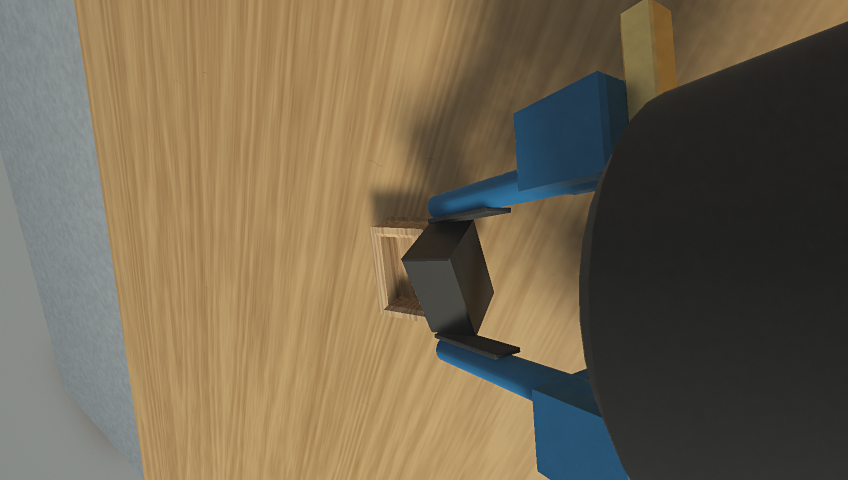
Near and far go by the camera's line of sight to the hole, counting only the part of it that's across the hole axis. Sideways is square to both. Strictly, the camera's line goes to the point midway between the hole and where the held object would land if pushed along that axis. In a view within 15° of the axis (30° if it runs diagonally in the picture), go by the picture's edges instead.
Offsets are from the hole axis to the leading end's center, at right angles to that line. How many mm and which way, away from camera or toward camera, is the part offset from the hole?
39 mm toward the camera.
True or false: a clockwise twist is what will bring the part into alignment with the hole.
True
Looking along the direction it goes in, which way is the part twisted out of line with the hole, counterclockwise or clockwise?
It's twisted 6° counterclockwise out of line.
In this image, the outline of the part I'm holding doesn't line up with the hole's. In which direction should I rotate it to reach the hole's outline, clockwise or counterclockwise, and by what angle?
Clockwise, 6°.
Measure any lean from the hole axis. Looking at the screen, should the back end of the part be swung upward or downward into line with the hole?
upward
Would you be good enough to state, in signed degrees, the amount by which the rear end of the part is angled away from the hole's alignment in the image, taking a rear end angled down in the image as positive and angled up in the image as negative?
+14°
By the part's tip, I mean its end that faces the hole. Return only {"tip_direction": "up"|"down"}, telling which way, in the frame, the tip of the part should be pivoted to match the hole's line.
{"tip_direction": "down"}
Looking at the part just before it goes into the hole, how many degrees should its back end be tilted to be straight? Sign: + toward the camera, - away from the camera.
+11°
